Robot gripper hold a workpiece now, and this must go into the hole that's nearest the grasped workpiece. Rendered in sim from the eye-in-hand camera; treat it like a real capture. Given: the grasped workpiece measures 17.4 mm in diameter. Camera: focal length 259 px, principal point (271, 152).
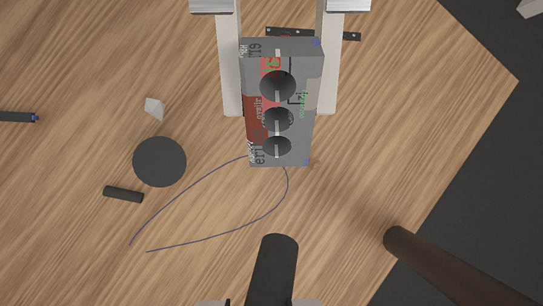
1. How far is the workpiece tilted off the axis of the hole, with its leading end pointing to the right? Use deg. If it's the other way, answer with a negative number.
12
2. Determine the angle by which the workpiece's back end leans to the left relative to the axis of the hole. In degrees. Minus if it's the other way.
12
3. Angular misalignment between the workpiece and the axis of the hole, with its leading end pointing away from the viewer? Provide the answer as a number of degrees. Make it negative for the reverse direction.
11
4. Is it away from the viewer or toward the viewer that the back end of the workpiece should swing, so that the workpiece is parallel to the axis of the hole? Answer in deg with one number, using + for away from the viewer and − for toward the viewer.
11
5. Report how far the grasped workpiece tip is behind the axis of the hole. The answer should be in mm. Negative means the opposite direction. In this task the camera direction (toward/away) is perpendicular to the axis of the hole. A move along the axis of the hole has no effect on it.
6
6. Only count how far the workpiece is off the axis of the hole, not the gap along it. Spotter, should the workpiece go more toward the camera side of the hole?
Yes
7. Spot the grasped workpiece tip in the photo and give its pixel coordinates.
(279, 244)
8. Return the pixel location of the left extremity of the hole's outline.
(262, 147)
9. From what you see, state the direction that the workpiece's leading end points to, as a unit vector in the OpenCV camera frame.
[0.20, -0.60, 0.78]
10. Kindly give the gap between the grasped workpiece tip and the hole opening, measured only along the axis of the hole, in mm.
57 mm
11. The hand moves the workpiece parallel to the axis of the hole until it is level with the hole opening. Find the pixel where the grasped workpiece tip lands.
(276, 153)
